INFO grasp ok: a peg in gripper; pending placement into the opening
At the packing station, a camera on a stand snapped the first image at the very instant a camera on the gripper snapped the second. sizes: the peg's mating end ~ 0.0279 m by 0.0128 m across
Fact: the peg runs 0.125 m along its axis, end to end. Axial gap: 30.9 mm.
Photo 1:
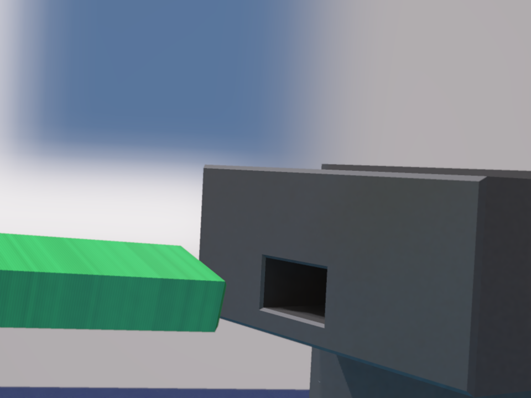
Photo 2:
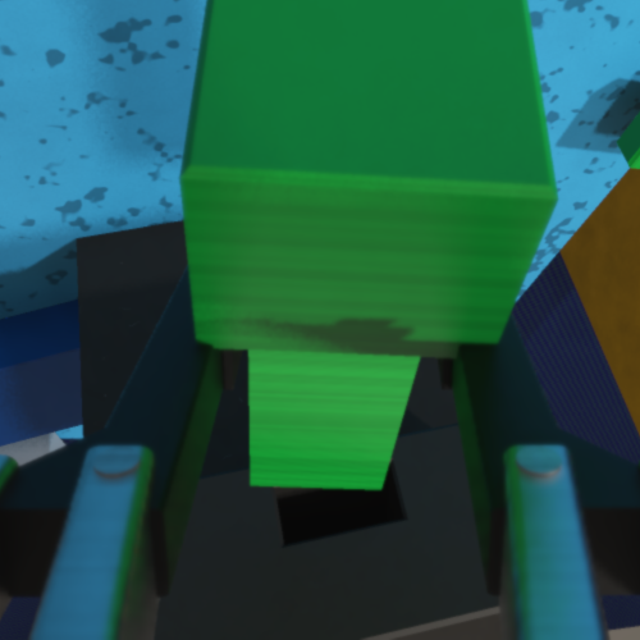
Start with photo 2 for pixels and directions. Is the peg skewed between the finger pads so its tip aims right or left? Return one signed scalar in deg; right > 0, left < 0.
-4.9
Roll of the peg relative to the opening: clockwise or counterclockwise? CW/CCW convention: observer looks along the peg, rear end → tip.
clockwise
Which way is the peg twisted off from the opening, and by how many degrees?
Clockwise, 12.4°
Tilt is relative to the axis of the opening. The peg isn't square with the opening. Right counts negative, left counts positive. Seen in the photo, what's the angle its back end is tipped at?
-4.7°
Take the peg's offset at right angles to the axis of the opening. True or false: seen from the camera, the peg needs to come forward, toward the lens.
False
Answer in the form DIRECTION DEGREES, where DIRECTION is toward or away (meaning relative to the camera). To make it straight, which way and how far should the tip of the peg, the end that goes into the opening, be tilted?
toward 2.6
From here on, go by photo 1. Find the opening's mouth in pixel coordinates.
(291, 289)
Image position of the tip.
(201, 287)
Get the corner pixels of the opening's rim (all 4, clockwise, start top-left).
(263, 257), (325, 269), (322, 324), (260, 307)
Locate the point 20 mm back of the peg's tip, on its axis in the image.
(125, 283)
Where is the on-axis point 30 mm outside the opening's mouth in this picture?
(194, 292)
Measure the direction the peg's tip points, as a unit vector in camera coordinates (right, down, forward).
[0.87, 0.09, 0.49]
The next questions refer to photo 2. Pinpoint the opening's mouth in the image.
(338, 501)
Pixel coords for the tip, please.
(316, 460)
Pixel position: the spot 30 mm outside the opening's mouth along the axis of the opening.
(336, 449)
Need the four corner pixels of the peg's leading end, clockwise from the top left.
(259, 435), (374, 439), (375, 486), (256, 482)
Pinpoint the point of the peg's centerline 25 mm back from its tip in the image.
(323, 413)
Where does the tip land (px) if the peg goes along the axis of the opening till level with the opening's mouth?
(321, 513)
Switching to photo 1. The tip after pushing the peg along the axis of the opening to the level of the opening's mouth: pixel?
(302, 284)
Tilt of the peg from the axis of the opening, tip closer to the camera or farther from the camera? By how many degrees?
3.8° closer
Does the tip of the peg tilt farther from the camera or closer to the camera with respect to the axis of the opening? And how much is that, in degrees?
3.8° closer
